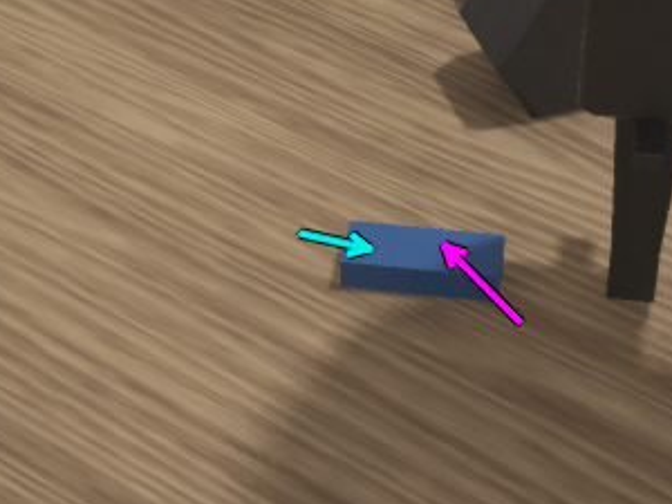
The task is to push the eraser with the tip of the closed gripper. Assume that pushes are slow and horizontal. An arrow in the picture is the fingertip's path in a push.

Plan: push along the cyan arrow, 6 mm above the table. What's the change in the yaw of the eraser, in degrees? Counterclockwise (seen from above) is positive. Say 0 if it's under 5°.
0
